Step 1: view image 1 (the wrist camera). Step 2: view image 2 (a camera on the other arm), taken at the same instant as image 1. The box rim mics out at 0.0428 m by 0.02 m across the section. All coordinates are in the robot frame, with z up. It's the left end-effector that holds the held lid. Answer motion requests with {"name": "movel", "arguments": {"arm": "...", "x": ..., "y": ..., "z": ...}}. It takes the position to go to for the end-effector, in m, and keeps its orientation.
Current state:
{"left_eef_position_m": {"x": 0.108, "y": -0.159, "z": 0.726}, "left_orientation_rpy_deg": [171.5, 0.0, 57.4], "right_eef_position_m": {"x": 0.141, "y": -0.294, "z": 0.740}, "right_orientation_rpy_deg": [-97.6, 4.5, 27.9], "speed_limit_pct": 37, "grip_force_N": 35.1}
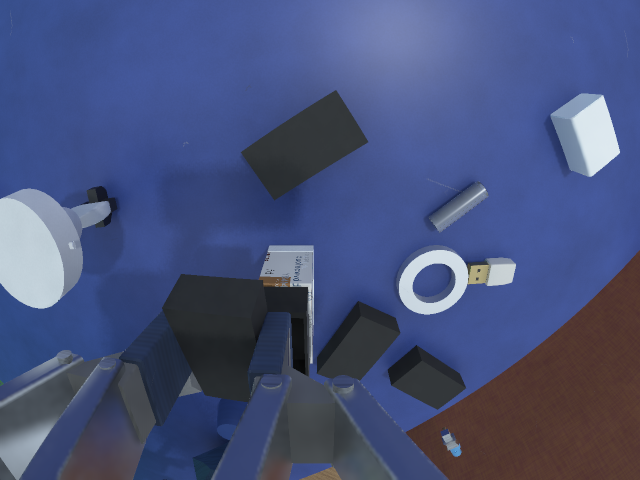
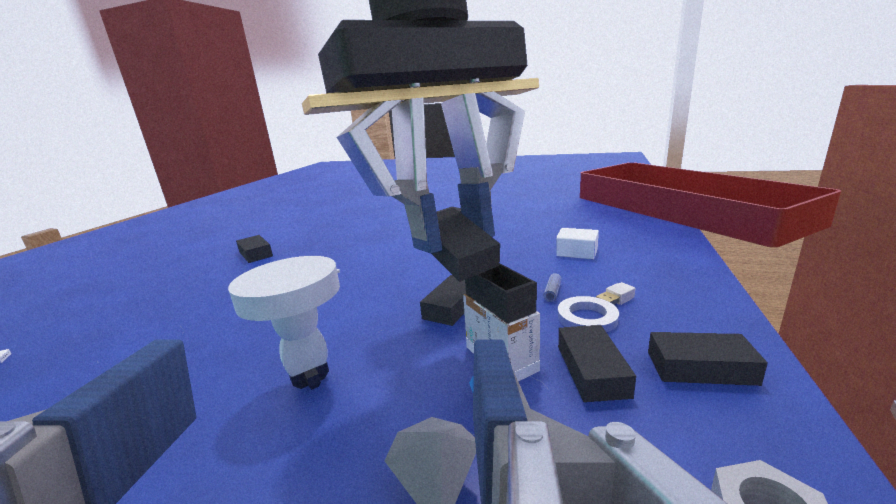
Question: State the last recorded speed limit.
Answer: 37%
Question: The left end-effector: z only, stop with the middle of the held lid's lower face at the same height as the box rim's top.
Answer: {"name": "movel", "arguments": {"arm": "left", "x": 0.108, "y": -0.159, "z": 0.715}}
